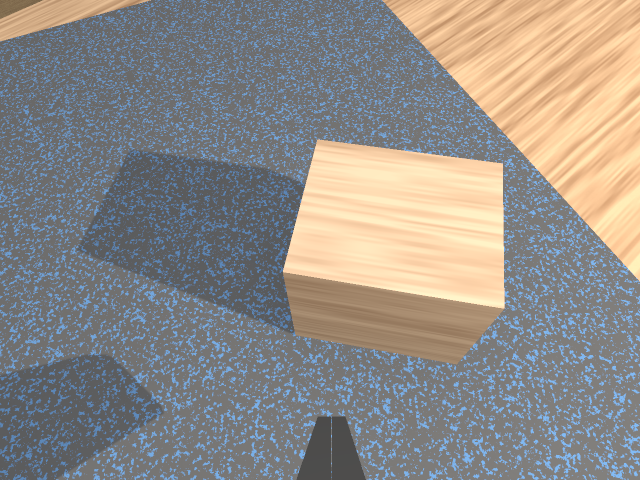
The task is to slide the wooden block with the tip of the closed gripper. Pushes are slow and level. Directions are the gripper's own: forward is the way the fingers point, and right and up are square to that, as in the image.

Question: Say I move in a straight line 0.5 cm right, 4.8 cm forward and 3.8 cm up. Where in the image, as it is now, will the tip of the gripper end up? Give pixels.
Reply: (347, 239)

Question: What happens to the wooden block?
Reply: It slides, and turns clockwise by about 20° (seen from above).

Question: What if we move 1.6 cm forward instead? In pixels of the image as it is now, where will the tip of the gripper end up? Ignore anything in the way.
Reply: (331, 397)

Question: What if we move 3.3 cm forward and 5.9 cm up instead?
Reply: (333, 187)
